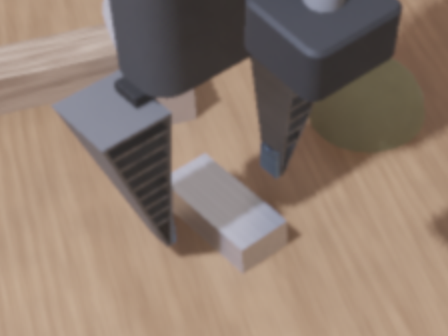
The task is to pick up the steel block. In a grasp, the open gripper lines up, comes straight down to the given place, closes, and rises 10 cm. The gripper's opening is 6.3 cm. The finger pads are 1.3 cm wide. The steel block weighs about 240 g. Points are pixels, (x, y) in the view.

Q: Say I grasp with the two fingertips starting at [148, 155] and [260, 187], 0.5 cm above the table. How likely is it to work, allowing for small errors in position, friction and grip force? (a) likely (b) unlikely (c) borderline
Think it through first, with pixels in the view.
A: Way in: clear.
The fingers overlap it by 1.2 cm from their tips.
They meet a corner or a slope.
That's too steep for friction to hold.
Answer: b
